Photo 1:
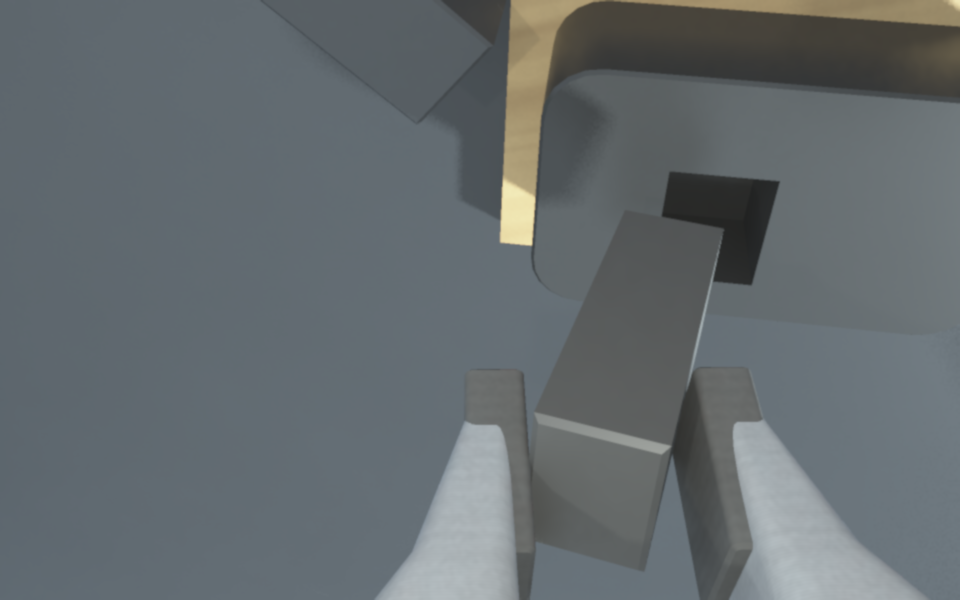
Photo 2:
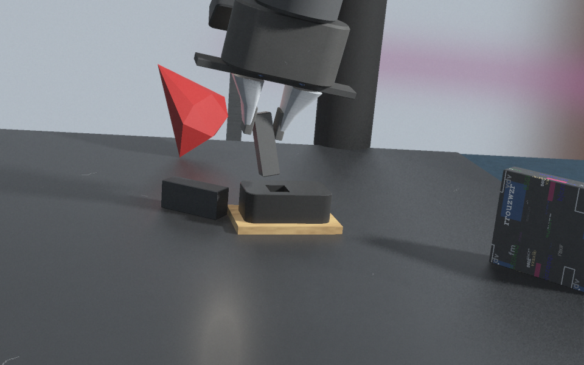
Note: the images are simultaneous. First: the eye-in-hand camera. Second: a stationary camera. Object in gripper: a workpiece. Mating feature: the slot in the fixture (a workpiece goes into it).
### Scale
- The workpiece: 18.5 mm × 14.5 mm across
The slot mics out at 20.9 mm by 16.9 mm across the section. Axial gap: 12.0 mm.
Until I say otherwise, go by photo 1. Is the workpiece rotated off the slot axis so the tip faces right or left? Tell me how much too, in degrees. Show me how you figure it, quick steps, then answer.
Tip at (664, 271)
50 mm back along its center line: (594, 483)
If it were straight, that would be at (670, 544)
The difference has a component of 69.6 px left
At about 9.04 px/mm, that's 69.6 / 9.04 = 7.7 mm
Its tail end leans asin(7.7 / 50) = 9° that way, so its tip points right
Answer: Right, 9 deg
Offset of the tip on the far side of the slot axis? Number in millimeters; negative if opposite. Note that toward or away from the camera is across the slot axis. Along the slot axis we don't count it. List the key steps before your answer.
Photo 1: tip at (664, 271), slot at (712, 230)
Photo 2: tip at (269, 174), slot at (277, 188)
Let g be the gap along the axis, d the offset away from photo 1's camera, and s the offset to the right in photo 1
s ≈ -7.7 mm
In photo 1 it looks 5.4 mm out along the axis: 0.59 g + 0.81 d + 0.03 s = 5.4
In photo 2 it looks 11.1 mm out along the axis: 0.96 g - 0.24 d + 0.12 s = 11.1
Solving: g = 12.1 mm, d = -1.8 mm
Answer: -1.8
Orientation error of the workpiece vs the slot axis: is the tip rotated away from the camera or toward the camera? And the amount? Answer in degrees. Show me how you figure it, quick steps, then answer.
Tip at (664, 271)
50 mm back along its center line: (594, 483)
If it were straight, that would be at (670, 544)
The difference has a component of 51.3 px toward the camera
At about 5.63 px/mm, that's 51.3 / 5.63 = 9.1 mm
Its tail end leans asin(9.1 / 50) = 10° that way, so its tip points away from the camera
Answer: Away, 10 deg
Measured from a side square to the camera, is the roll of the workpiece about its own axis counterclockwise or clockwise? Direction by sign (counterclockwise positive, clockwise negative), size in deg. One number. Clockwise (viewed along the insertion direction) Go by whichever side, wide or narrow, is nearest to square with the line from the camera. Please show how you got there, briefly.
Across its tip, its midline runs from (622, 262) to (707, 279)
Square to the camera, that would run from (623, 258) to (706, 284)
So it's rolled about 7° counterclockwise
Answer: +7
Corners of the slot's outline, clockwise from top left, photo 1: (669, 171), (780, 181), (751, 285), (650, 275)
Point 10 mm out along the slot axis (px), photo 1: (715, 268)
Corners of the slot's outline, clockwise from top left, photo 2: (265, 185), (284, 185), (289, 192), (270, 191)
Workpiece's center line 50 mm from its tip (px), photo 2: (260, 115)
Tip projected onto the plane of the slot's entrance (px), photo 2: (268, 188)
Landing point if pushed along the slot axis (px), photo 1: (663, 225)
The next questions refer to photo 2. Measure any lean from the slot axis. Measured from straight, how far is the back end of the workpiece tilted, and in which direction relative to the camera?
6°, away from the camera
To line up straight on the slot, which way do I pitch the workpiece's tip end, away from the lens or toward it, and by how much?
Away from the lens, 6°
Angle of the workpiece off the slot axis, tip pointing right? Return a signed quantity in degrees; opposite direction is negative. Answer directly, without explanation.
+13
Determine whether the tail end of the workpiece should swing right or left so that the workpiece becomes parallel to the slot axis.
Right
